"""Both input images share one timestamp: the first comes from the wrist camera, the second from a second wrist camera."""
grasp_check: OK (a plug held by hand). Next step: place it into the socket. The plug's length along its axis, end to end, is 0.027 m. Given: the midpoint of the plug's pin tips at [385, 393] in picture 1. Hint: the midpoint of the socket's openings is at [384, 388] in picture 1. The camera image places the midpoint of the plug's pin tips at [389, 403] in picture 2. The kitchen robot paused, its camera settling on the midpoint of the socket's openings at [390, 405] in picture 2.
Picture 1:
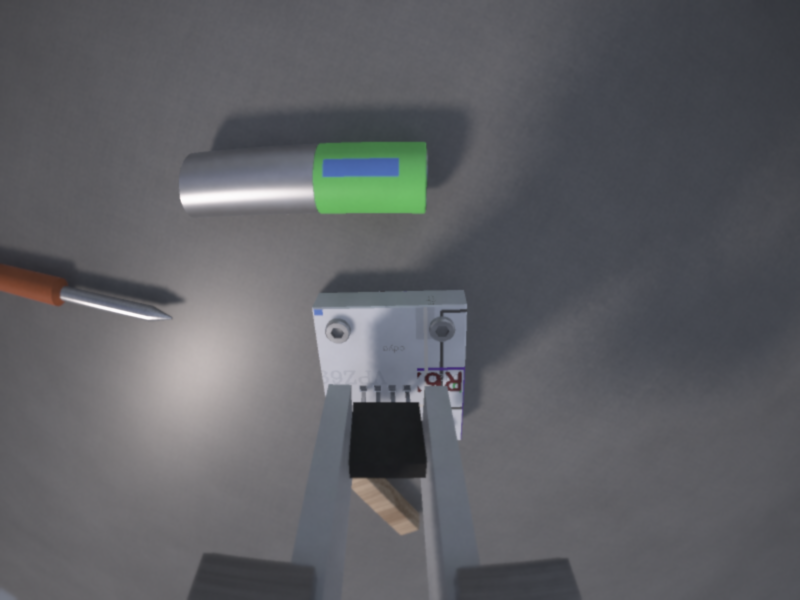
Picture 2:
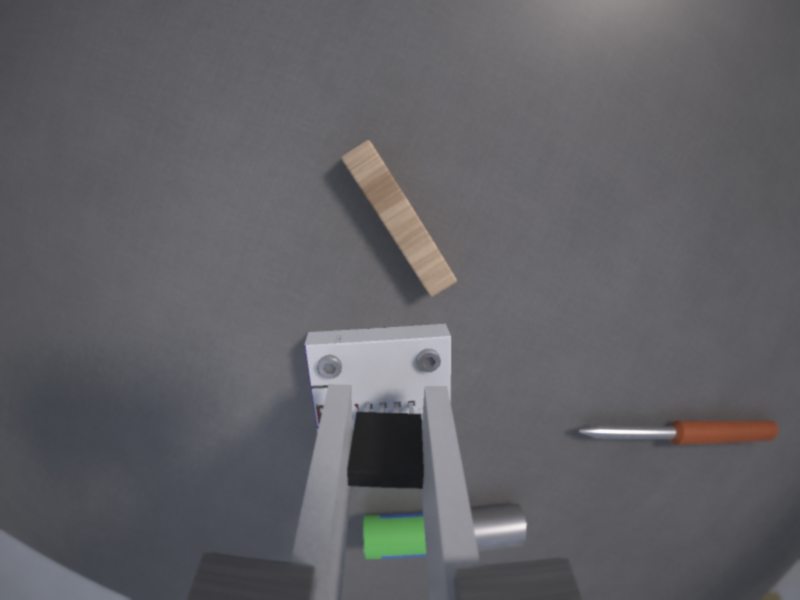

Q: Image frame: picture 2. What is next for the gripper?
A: Swing the plug's rear end 5° right and 2° to the near side, pivoting on its leading end. Roll it 4° counterclockwise, as seen from its rear end. Shift the plug 0.9 mm to the far side. Then guide it straight in.
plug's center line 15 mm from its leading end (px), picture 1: [386, 432]
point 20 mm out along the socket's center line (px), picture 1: [378, 445]
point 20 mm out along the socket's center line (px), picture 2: [394, 455]
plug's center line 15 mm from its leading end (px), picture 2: [387, 442]
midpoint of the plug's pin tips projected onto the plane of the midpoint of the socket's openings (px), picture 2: [389, 402]
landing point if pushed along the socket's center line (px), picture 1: [385, 391]
